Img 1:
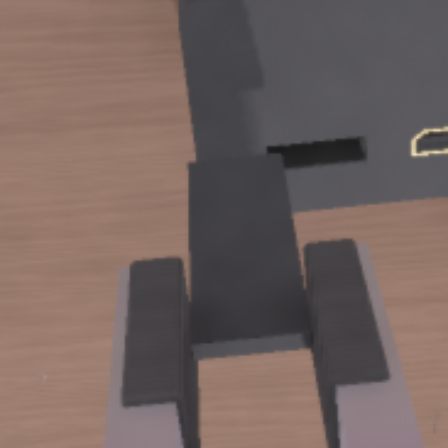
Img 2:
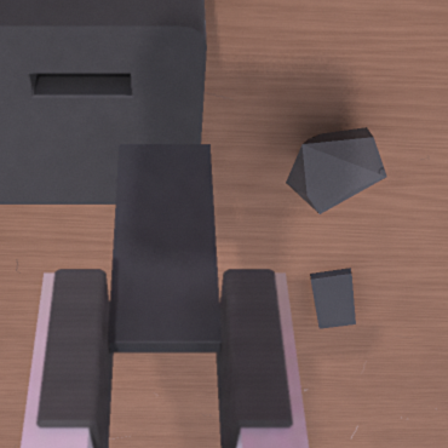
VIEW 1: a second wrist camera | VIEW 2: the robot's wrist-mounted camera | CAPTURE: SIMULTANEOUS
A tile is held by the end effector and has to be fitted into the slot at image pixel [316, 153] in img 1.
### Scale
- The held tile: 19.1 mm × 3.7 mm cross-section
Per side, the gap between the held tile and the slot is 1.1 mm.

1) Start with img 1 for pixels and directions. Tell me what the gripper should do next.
Swing the tile's tail end 2° nearer to the camera, pivoting on its tip. Shift the tile 17.3 mm to the right and 8.4 mm further from the camera. Then guide it straight in.
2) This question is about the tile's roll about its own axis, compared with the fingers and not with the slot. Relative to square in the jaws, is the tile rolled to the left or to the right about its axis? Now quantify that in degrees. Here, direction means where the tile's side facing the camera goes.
0°
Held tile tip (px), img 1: (235, 164)
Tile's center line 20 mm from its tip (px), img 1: (241, 228)
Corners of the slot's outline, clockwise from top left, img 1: (267, 147), (364, 136), (366, 160), (269, 170)
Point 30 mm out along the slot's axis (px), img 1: (338, 239)
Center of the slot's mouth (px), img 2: (81, 85)
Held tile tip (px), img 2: (164, 150)
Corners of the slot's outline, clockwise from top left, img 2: (28, 74), (130, 74), (131, 96), (33, 96)
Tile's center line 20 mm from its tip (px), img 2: (164, 221)
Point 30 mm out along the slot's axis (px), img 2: (69, 191)
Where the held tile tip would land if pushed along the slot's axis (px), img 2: (164, 111)
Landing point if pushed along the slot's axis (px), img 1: (232, 134)
